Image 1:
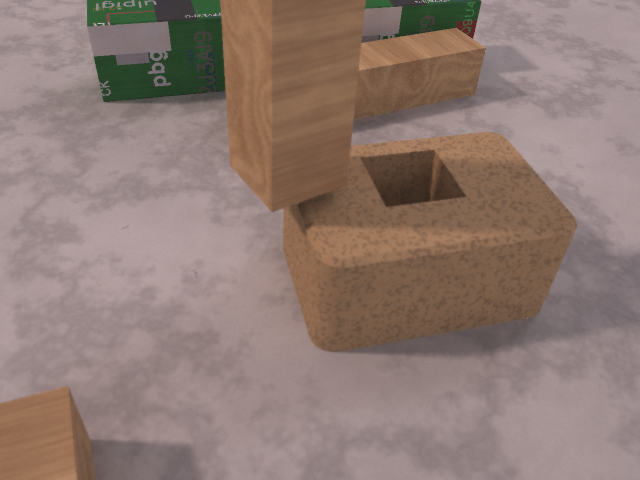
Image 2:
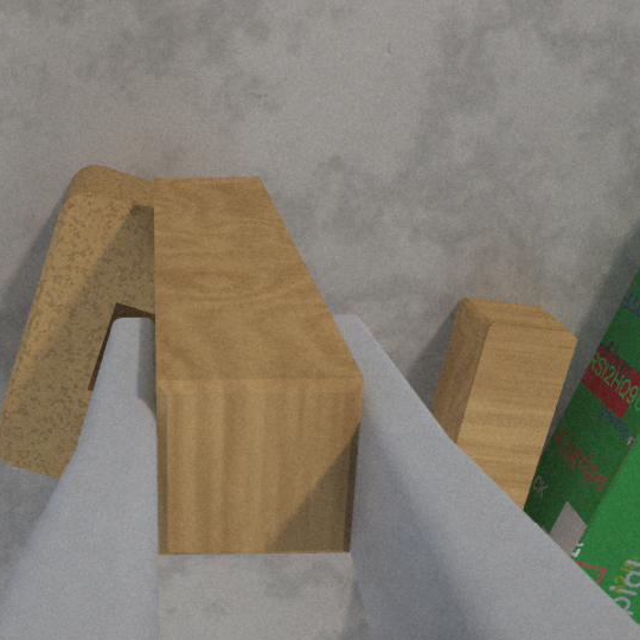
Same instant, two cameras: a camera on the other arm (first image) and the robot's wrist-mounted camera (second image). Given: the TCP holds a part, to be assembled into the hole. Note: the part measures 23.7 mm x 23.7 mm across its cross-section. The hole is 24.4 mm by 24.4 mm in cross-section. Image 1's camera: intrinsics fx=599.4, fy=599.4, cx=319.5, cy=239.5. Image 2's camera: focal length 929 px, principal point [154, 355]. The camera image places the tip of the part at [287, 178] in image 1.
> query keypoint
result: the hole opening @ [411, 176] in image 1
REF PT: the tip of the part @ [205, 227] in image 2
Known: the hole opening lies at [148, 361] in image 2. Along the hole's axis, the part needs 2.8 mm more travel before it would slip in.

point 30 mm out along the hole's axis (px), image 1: [428, 83]
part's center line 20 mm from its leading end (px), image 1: [288, 116]
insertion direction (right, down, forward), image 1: [-0.05, 0.74, 0.67]
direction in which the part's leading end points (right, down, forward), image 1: [-0.05, 0.74, 0.67]
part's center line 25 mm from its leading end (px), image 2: [212, 258]
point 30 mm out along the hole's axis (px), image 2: [148, 414]
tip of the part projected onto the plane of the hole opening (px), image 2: [205, 224]
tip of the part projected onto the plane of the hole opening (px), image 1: [287, 187]

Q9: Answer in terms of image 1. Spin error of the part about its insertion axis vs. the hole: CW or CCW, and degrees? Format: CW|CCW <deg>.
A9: CCW 19

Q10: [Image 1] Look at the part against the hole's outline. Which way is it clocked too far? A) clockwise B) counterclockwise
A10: B

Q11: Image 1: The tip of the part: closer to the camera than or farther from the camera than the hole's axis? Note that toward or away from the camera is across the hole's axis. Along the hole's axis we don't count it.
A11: closer

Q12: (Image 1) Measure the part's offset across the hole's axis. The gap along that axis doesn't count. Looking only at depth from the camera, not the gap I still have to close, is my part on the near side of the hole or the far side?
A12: It's on the near side.

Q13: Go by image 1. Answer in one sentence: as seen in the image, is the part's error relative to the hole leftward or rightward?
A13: Its error is leftward.
